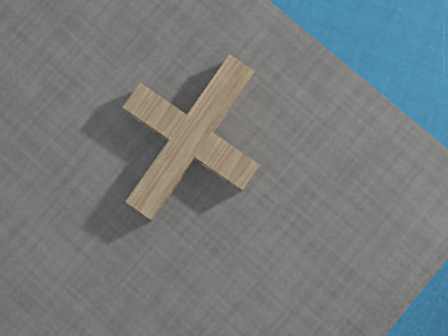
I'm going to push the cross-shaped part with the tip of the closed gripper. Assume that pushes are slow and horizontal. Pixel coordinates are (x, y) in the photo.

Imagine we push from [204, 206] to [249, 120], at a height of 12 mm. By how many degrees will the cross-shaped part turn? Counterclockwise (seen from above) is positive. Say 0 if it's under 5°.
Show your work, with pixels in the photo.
In the photo, it goes mostly up.
The center of mass is at [190, 137].
The push's line passes right of the center of mass.
Pushing up, right of the center of mass, turns it counterclockwise.
Answer: 46
